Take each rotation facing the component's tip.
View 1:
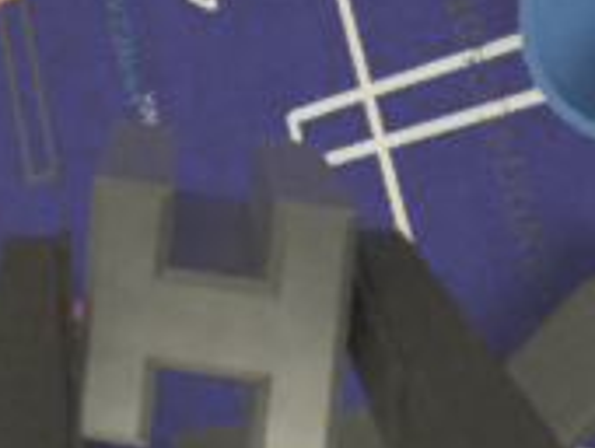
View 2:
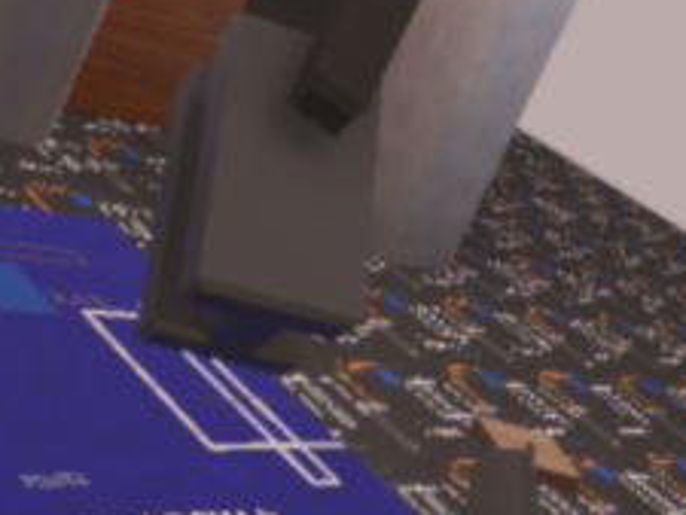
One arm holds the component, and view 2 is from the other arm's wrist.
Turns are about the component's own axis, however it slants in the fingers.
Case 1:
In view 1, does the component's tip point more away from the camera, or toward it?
away

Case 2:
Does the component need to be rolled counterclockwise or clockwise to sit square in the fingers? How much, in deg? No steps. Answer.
8° clockwise

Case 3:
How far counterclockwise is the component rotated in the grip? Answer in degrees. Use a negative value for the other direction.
8
